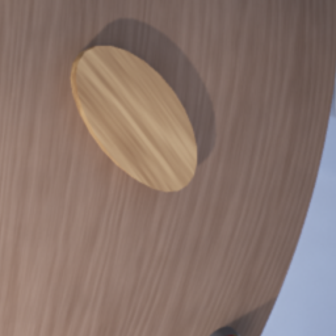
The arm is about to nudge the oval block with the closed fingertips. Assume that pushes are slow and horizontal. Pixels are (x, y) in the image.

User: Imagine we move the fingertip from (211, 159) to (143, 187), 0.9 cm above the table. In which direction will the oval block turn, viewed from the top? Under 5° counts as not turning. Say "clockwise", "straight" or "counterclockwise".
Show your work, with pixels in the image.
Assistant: In the image, it goes mostly left.
The center of mass is at (138, 120).
The push's line passes below the center of mass.
Pushing left, below the center of mass, turns it clockwise.
Answer: clockwise
